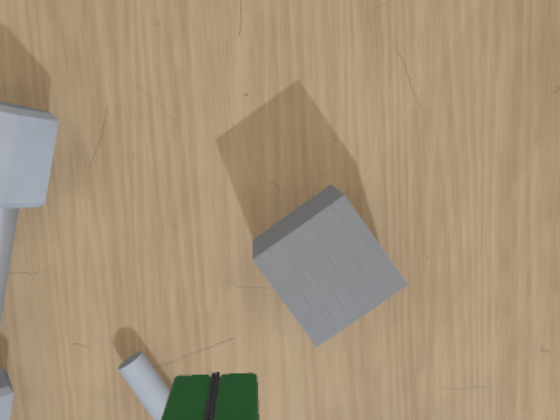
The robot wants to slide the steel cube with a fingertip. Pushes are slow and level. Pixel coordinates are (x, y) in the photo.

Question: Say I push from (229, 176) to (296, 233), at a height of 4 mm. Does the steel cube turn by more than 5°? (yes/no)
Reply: no
